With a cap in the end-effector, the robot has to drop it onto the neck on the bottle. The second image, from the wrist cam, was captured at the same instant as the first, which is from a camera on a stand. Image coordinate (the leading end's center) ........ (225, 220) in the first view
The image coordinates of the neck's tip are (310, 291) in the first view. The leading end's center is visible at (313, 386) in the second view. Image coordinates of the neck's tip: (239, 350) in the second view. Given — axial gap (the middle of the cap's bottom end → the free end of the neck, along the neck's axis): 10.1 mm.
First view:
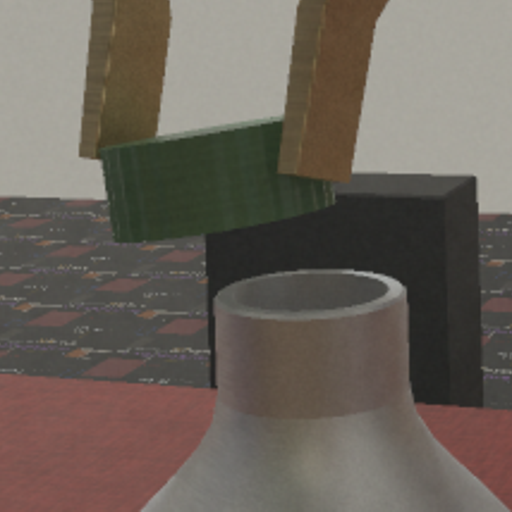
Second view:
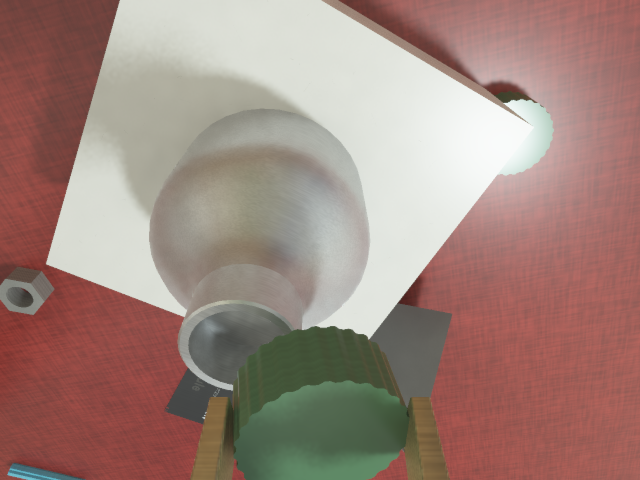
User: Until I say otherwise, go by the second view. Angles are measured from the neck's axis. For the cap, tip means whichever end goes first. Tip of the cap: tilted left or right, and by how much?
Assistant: Left by 10°
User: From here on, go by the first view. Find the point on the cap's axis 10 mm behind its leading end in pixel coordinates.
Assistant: (216, 165)
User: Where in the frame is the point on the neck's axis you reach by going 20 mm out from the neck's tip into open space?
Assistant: (306, 175)
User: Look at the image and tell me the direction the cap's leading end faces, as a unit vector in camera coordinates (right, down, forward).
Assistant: [0.16, 0.98, -0.07]
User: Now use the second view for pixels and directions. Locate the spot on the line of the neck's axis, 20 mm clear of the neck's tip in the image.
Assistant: (226, 412)
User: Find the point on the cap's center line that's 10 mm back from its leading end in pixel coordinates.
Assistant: (319, 419)
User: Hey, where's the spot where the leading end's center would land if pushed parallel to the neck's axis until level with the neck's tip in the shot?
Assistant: (313, 357)
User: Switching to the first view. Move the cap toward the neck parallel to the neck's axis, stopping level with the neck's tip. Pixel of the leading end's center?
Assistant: (227, 276)
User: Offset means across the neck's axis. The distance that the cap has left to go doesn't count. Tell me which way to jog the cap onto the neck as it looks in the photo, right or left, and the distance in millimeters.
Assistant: Right, 14.5 millimeters
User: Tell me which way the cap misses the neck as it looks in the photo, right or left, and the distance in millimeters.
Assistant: Left, 14.5 millimeters
